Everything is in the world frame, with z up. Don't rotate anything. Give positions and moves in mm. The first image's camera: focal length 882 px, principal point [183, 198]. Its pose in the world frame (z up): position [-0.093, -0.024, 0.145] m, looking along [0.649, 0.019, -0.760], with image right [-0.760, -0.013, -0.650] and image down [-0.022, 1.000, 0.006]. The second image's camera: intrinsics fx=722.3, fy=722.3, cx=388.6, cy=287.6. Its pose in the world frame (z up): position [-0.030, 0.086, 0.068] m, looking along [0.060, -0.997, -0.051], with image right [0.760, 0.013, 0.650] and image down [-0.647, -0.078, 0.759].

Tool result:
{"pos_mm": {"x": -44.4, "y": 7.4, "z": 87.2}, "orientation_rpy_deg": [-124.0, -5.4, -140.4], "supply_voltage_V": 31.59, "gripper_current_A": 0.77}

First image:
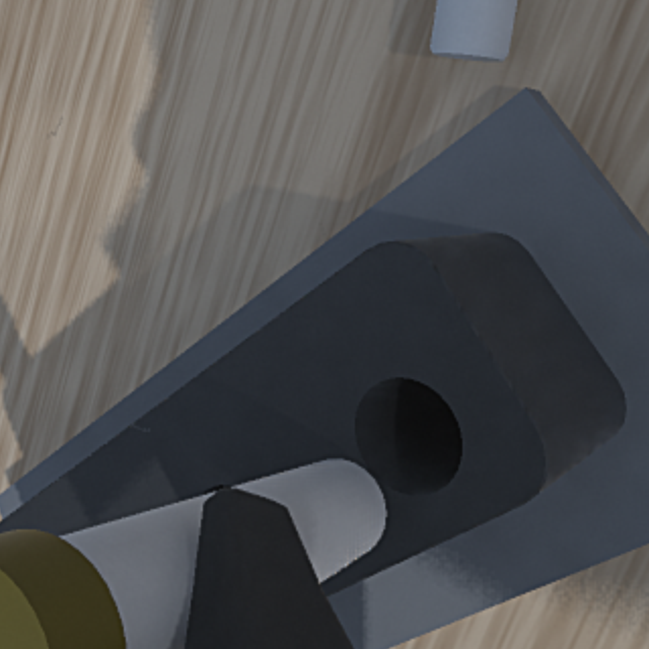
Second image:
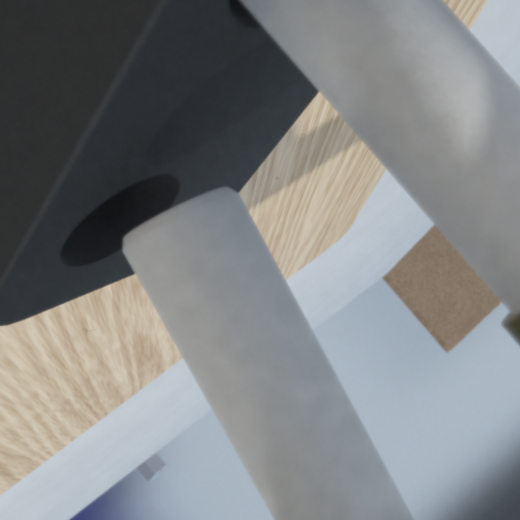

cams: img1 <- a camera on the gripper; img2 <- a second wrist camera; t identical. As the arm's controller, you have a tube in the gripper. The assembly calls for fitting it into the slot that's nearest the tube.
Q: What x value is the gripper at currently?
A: -44.4
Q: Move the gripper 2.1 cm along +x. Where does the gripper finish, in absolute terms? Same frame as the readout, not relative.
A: {"x": -23.4, "y": 7.4, "z": 87.2}
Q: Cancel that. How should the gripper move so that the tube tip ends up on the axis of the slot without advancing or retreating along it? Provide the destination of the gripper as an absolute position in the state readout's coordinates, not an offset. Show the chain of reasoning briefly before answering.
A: Now at {"x": -44.4, "y": 7.4, "z": 87.2}
Move by {"x": -5.9, "y": -9.0, "z": 0.0}
x: -44.4 - 5.9 = -50.3
y: 7.4 - 9.0 = -1.6
z: 87.2 + 0.0 = 87.2
Final answer: {"x": -50.3, "y": -1.6, "z": 87.2}
